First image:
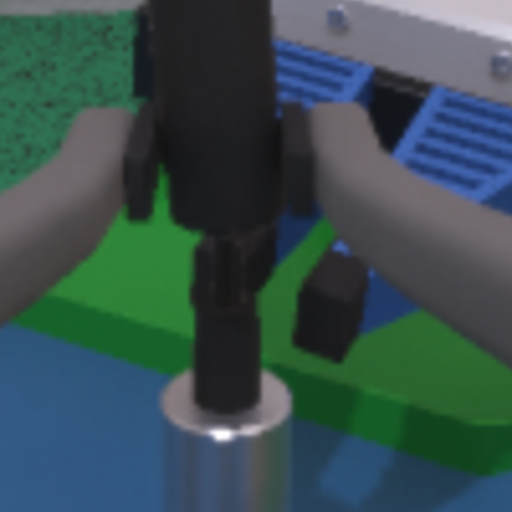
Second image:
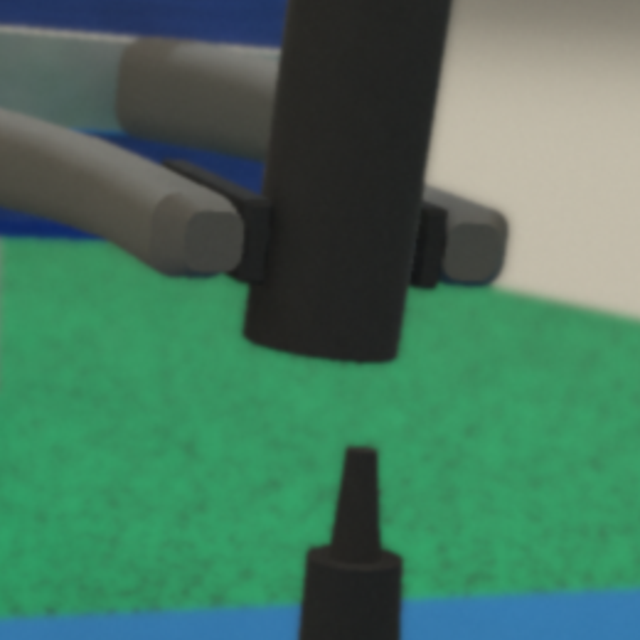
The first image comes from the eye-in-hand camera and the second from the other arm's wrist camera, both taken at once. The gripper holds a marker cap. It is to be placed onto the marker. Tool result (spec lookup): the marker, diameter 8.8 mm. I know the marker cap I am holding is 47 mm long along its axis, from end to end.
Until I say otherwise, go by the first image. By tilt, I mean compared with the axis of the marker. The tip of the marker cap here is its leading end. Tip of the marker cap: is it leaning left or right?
Right.
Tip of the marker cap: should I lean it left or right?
Left.
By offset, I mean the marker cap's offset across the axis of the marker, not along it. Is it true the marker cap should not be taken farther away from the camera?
No
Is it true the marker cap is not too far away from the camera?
Yes
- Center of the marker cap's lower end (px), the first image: (228, 211)
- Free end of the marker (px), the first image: (227, 233)
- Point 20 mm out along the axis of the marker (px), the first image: (228, 73)
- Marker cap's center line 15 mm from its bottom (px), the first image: (216, 83)
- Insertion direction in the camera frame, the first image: [-0.01, 0.95, 0.31]
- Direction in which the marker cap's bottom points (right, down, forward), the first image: [0.08, 0.95, 0.30]
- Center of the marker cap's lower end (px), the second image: (319, 348)
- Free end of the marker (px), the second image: (361, 449)
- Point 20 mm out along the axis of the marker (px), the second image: (378, 196)
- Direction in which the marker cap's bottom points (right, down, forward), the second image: [-0.14, 0.97, 0.19]
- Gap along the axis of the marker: 6.5 mm
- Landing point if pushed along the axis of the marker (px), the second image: (314, 425)
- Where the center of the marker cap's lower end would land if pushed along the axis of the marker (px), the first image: (228, 264)
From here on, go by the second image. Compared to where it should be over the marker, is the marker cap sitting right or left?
left
